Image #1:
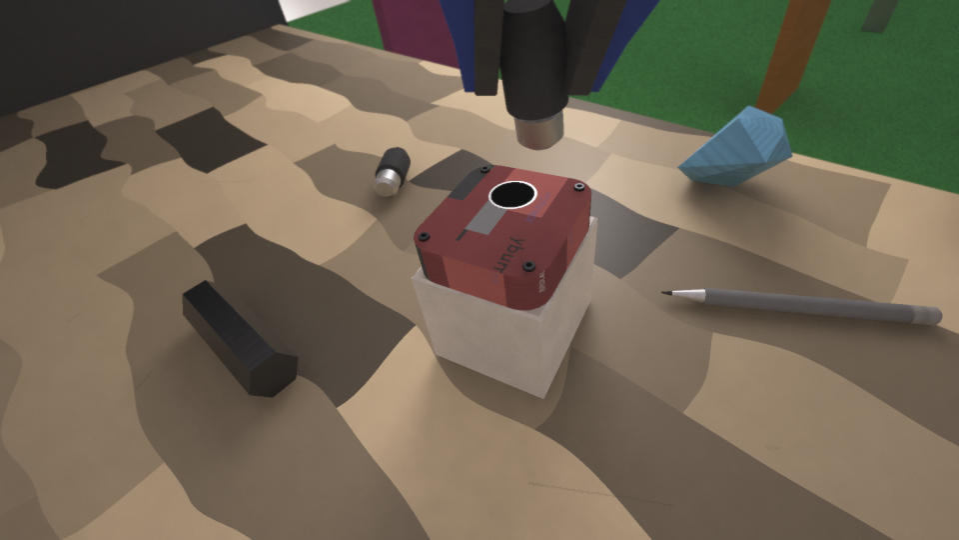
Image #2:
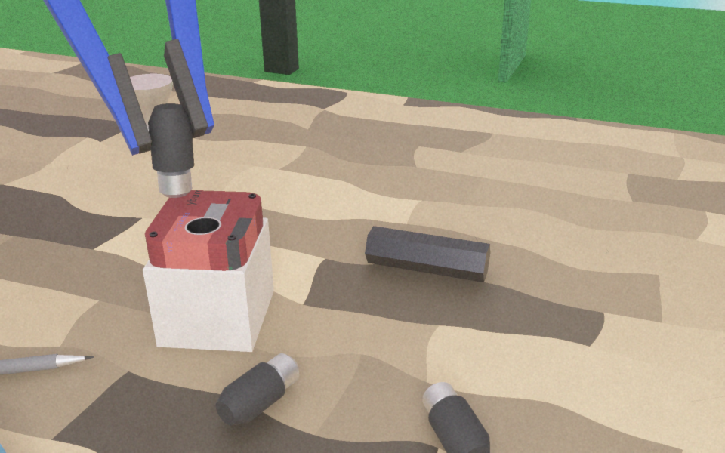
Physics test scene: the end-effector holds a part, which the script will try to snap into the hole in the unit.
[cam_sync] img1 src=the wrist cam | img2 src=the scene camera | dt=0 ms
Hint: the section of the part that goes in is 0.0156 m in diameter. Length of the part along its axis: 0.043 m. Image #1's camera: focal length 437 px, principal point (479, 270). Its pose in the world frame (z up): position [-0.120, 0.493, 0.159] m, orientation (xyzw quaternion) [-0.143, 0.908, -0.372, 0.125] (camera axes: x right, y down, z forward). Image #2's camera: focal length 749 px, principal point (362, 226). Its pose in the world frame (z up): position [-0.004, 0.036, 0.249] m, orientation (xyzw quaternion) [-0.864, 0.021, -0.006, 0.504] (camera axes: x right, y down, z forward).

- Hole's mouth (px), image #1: (512, 194)
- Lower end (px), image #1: (540, 140)
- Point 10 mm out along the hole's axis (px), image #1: (510, 170)
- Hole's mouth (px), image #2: (203, 225)
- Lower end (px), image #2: (175, 194)
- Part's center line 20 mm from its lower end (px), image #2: (172, 154)
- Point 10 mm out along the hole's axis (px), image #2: (200, 208)
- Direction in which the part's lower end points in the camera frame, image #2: [-0.01, 0.93, 0.37]
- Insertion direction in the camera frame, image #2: [0.01, 0.87, 0.49]
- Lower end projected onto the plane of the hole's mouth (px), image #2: (181, 230)
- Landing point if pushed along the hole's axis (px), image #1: (542, 190)
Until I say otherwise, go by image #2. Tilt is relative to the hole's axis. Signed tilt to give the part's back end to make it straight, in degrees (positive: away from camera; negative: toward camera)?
-7°
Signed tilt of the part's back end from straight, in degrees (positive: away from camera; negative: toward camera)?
+7°
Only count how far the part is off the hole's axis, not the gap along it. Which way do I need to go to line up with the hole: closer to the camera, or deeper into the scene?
Deeper into the scene.
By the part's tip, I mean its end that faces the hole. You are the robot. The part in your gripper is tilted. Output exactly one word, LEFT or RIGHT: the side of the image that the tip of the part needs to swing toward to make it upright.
RIGHT
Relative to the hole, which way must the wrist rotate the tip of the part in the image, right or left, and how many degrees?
Right, 3 degrees
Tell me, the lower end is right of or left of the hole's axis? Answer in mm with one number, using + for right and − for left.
-11
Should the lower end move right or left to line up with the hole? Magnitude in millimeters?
11 mm right
